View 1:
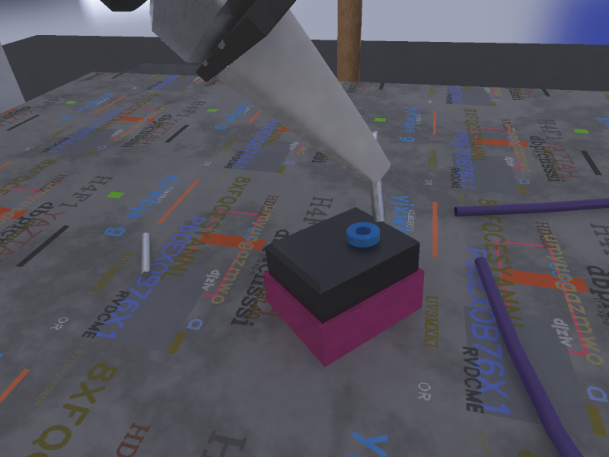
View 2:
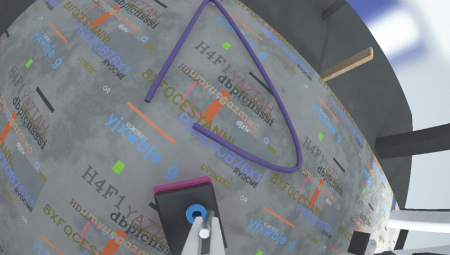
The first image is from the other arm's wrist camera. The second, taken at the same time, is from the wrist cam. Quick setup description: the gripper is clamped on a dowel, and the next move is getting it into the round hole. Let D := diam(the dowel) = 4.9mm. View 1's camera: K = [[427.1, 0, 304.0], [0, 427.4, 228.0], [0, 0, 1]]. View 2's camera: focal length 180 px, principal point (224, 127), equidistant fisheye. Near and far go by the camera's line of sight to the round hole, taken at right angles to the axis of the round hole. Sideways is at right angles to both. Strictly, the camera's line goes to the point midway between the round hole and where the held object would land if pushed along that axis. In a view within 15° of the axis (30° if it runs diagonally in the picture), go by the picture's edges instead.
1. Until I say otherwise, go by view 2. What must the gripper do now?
Tilt the dowel's rear end 13 degrees right and 9 degrees to the far side, pivoting on its leading end. Shift the dowel 8 mm left. Then guide it straight in.
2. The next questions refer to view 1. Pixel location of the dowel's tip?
(379, 221)
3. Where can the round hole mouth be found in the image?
(363, 230)
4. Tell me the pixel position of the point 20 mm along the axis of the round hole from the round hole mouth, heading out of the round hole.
(362, 185)
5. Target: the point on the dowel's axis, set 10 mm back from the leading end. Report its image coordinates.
(377, 195)
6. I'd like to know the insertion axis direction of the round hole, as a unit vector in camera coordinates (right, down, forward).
[0.09, 0.85, 0.52]
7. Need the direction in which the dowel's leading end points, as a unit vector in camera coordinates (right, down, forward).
[0.14, 0.95, 0.27]
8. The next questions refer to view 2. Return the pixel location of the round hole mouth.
(197, 215)
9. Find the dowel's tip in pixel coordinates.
(210, 213)
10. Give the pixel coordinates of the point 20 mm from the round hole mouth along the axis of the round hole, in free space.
(201, 227)
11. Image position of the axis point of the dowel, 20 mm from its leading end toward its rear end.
(207, 223)
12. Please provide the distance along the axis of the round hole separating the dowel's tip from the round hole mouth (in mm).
7 mm
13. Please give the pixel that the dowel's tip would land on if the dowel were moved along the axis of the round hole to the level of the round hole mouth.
(208, 210)
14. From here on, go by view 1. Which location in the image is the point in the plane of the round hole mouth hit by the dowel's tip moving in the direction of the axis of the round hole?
(379, 236)
